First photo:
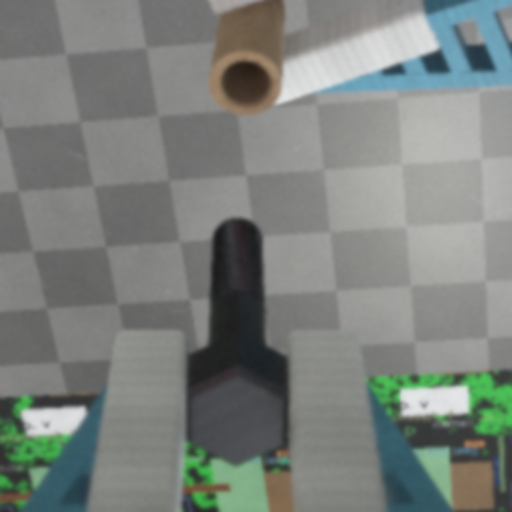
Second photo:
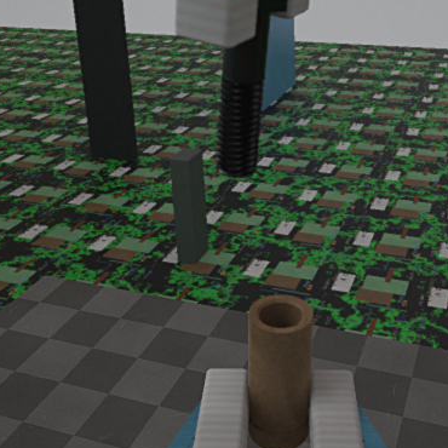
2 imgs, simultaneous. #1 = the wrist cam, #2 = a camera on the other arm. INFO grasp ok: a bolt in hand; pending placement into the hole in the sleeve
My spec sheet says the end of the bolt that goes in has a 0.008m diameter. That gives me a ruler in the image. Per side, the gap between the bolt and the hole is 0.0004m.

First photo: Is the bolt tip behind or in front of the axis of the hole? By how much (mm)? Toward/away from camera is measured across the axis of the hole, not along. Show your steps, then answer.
The first photo: leading end at (237, 238), hole at (245, 83)
The second photo: leading end at (236, 168), hole at (280, 312)
Let g be the gap along the axis, d the offset away from the first photo's camera, and s the offset to the right in the first photo
s ≈ 1.0 mm
In the first photo it looks 23.4 mm out along the axis: 0.52 g + 0.86 d = 23.4
In the second photo it looks 26.3 mm out along the axis: 0.82 g + 0.28 d - 0.5 s = 26.3
Solving: g = 29.5 mm, d = 9.4 mm
So: Behind, 9.4 mm

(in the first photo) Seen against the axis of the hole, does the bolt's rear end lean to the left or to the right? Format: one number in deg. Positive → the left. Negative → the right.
-3

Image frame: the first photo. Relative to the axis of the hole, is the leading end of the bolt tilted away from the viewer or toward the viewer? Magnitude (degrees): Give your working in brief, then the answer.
If it were straight, the bolt would be seen about 39° from end-on
It's seen about 32° from end-on
Its rear end leans 39 - 32 = 7° toward the viewer, so its leading end points away from the viewer
So: Away, 7 degrees

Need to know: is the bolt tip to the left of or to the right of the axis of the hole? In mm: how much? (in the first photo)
Right, 1.0 mm
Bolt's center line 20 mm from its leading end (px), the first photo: (237, 319)
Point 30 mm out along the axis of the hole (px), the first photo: (235, 188)
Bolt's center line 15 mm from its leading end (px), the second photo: (241, 95)
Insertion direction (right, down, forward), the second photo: [-0.02, 0.95, 0.32]
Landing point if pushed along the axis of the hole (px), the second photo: (237, 300)
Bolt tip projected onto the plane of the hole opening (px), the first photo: (246, 131)
